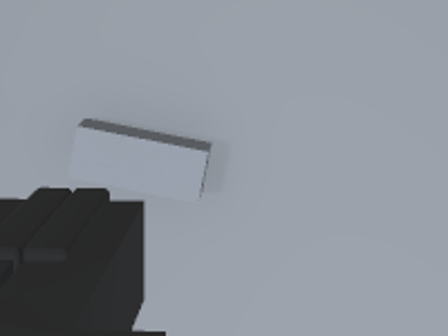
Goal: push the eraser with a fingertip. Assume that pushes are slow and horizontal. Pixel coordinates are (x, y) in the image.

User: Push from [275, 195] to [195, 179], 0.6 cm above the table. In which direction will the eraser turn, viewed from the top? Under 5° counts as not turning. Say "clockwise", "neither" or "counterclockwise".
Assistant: neither
